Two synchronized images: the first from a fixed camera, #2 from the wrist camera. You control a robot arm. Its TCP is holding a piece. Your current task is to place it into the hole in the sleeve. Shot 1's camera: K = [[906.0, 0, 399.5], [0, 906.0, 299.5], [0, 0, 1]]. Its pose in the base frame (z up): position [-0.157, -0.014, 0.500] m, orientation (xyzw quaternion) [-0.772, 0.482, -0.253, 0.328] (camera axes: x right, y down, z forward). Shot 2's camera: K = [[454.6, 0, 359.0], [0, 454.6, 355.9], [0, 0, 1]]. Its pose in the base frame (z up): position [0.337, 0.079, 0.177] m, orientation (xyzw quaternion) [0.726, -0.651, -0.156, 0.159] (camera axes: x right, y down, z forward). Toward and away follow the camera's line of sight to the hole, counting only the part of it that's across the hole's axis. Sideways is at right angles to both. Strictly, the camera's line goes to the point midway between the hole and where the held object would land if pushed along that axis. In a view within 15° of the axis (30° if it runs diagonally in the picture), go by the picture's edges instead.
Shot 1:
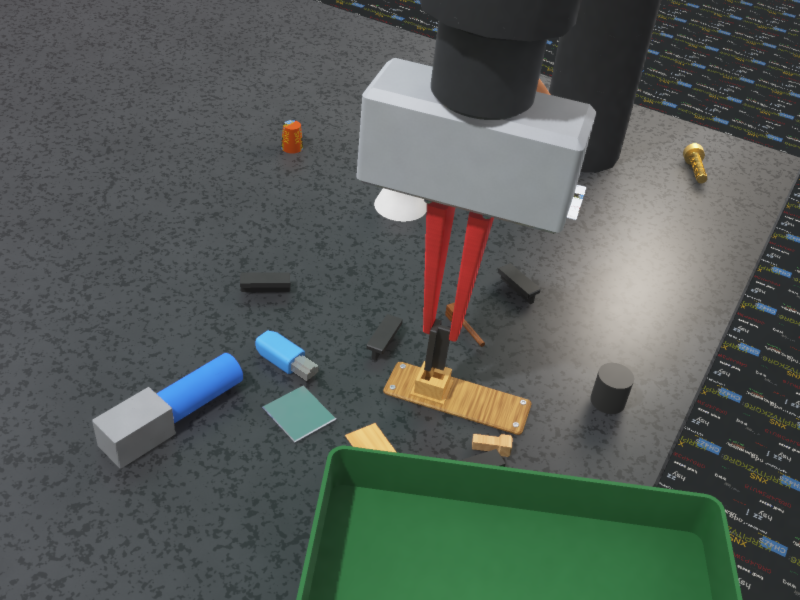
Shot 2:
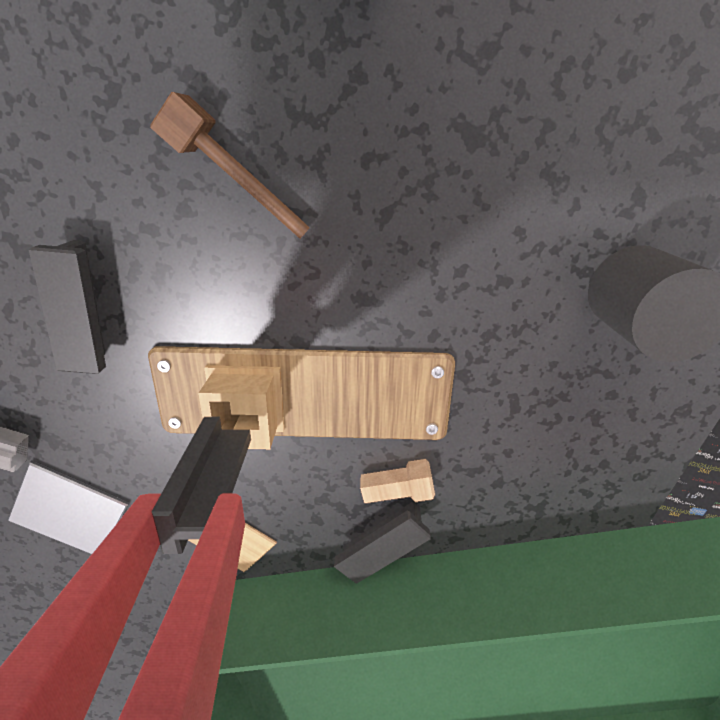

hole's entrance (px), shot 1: [433, 374]
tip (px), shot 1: [435, 367]
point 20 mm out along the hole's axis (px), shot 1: [436, 353]
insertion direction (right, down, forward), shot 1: [-0.07, 0.75, 0.66]
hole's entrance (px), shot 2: [235, 422]
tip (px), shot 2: [229, 433]
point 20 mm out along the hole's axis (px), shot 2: [215, 464]
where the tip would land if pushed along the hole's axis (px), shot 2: [235, 420]
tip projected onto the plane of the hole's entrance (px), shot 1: [434, 373]

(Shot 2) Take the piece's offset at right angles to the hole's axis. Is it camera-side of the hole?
Yes.

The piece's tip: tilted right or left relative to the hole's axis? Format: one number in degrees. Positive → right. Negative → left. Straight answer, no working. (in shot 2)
-1

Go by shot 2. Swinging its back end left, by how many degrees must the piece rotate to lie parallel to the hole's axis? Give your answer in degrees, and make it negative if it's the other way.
+1
